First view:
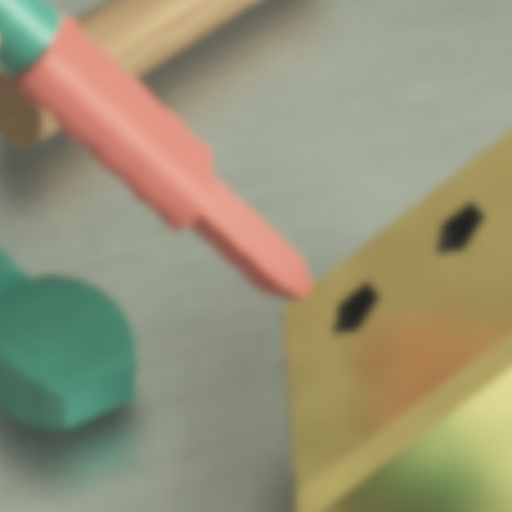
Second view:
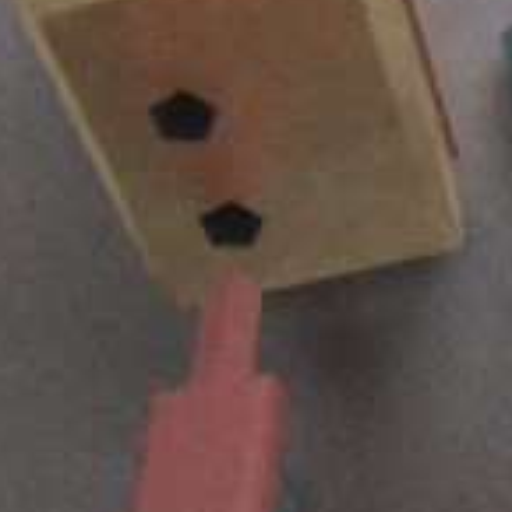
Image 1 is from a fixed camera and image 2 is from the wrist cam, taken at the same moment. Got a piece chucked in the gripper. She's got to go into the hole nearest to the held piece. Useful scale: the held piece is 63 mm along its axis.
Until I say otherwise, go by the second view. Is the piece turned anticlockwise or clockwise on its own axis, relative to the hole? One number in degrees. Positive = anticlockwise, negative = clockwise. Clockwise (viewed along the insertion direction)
+5

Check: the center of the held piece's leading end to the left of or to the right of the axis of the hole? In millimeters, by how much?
1 mm right

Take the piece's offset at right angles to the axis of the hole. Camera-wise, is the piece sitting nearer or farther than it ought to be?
farther

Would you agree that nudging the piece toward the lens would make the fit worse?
No

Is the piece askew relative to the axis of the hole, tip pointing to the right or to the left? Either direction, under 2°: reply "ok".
right

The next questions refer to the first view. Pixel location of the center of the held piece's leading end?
(303, 291)

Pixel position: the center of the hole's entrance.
(355, 309)

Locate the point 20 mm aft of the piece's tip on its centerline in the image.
(144, 145)

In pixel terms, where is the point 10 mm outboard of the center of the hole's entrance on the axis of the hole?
(277, 243)

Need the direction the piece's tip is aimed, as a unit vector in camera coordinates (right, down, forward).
[0.71, 0.68, 0.20]

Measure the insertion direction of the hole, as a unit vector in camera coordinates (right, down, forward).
[0.71, 0.64, 0.29]

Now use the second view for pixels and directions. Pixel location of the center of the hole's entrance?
(231, 226)

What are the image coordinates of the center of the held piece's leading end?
(237, 278)

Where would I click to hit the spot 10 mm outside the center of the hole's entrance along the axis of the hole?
(229, 306)

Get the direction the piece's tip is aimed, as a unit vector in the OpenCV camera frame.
[0.11, -0.65, 0.76]

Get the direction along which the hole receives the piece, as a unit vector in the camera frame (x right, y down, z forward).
[0.02, -0.62, 0.78]

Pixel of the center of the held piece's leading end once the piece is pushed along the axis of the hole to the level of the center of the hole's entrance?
(238, 242)

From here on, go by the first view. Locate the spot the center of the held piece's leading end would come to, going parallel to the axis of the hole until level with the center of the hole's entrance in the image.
(339, 321)

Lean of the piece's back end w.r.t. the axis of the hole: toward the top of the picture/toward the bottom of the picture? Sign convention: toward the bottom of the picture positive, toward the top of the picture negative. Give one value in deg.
-2

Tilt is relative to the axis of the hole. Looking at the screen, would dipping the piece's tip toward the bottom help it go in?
No

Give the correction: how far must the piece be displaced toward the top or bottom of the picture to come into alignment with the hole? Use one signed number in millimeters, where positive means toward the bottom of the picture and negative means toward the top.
-2 mm

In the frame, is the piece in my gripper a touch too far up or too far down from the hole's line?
down
